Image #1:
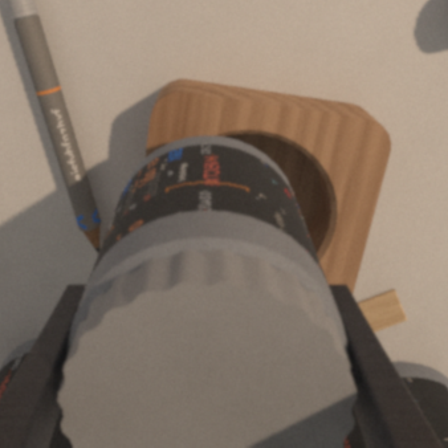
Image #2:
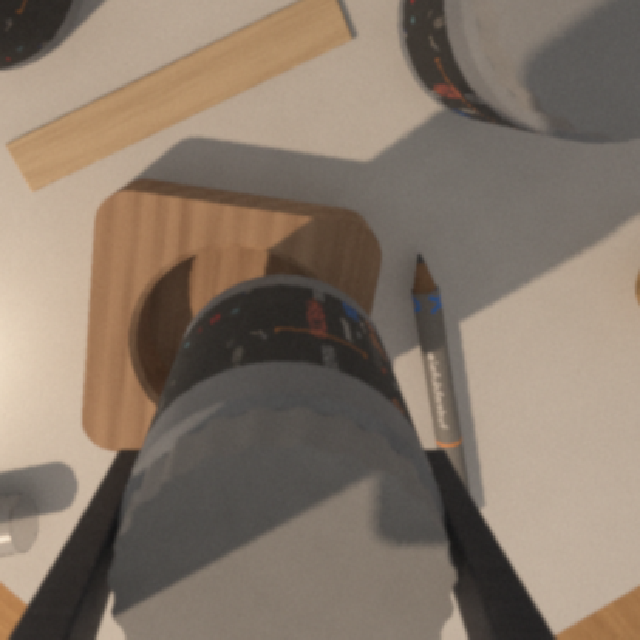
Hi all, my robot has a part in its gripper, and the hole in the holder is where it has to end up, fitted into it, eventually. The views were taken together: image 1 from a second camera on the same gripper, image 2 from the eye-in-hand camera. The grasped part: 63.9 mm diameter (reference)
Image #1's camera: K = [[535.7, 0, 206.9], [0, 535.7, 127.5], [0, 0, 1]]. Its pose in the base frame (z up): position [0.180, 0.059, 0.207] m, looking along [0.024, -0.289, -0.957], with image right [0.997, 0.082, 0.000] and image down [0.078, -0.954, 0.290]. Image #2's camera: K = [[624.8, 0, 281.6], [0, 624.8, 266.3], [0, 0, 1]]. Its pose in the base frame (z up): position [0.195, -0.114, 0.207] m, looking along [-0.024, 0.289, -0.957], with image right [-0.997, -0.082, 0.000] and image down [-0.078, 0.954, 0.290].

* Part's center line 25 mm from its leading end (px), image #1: (207, 254)
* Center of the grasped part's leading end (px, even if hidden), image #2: (282, 371)
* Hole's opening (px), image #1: (245, 217)
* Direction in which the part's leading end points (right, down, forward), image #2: [0.00, -0.29, 0.96]
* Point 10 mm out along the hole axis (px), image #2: (234, 360)
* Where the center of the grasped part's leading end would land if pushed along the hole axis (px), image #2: (282, 358)
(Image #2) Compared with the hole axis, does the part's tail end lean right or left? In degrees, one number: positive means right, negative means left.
0
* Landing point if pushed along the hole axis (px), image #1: (207, 207)
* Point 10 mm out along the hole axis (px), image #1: (247, 229)
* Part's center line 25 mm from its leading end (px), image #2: (282, 413)
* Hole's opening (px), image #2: (236, 346)
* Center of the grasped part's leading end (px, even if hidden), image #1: (207, 218)
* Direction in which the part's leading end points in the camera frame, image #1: [0.00, -0.29, 0.96]
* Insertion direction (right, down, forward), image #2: [0.00, -0.29, 0.96]
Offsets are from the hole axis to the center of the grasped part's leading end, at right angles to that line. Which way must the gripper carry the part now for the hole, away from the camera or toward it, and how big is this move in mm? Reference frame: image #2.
Toward the camera, 3 mm.
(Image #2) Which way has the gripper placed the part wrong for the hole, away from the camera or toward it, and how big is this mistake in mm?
Away from the camera, 3 mm.
